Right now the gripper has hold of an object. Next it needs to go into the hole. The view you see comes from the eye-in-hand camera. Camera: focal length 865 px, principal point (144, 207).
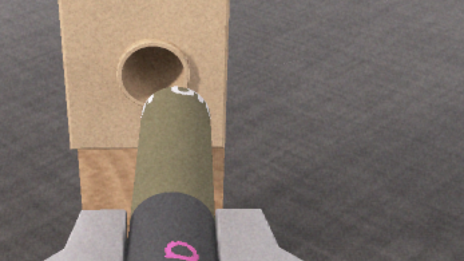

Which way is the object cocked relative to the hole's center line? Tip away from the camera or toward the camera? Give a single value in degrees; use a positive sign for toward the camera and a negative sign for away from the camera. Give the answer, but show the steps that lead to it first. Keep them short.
Tip at (175, 118)
50 mm back along its center line: (171, 248)
If it were straight, that would be at (178, 256)
The difference has a component of 7.9 px toward the camera
At about 4.67 px/mm, that's 7.9 / 4.67 = 1.7 mm
Its rear end leans asin(1.7 / 50) = 2° that way, so its tip points away from the camera
Final answer: -2
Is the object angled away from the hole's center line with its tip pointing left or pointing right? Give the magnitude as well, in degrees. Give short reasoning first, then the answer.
Tip at (175, 118)
50 mm back along its center line: (171, 248)
If it were straight, that would be at (178, 256)
The difference has a component of 7.0 px left
At about 5.84 px/mm, that's 7.0 / 5.84 = 1.2 mm
Its rear end leans asin(1.2 / 50) = 1° that way, so its tip points right
Final answer: right, 1°
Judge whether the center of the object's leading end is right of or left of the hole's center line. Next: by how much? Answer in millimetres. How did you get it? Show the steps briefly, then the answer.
Tip at (175, 118), hole at (153, 75)
Gap along the axis ≈ 27.7 mm
Pushed straight in, it lands at (174, 65)
Its miss has a component of 21.5 px right
Scale that way ≈ 4.05 px/mm
Offset = 21.5 / 4.05 = 5.3 mm
Final answer: right, 5.3 mm
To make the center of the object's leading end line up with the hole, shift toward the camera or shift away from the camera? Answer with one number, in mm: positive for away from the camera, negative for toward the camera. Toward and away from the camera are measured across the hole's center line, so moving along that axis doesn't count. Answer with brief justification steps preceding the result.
Tip at (175, 118), hole at (153, 75)
Gap along the axis ≈ 27.7 mm
Pushed straight in, it lands at (174, 65)
Its miss has a component of 10.7 px toward the camera
Scale that way ≈ 3.71 px/mm
Offset = 10.7 / 3.71 = 2.9 mm
Final answer: 2.9
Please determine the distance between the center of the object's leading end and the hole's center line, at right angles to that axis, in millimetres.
6.1 mm
